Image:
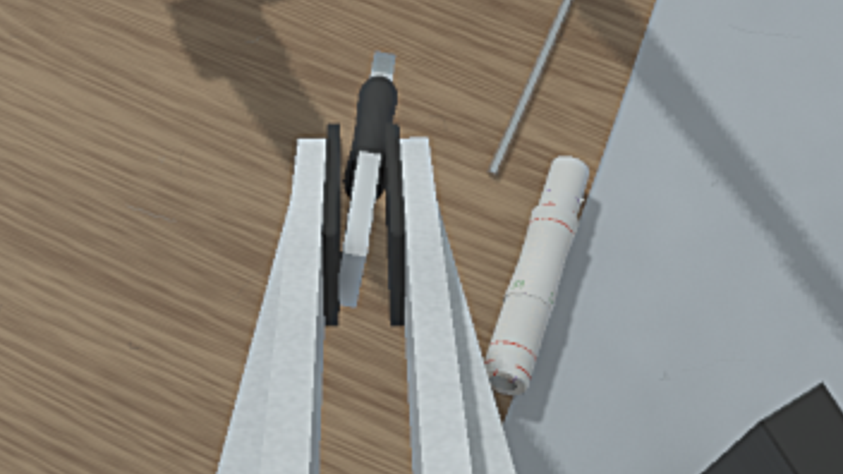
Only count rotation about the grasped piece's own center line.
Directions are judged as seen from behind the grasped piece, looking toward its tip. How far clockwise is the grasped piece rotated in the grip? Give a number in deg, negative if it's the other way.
9
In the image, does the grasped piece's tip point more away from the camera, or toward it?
away
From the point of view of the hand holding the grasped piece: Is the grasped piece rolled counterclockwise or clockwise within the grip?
clockwise
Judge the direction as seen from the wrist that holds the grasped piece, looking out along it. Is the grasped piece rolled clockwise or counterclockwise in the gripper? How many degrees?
clockwise, 9°
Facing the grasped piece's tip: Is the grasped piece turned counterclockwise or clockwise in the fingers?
counterclockwise
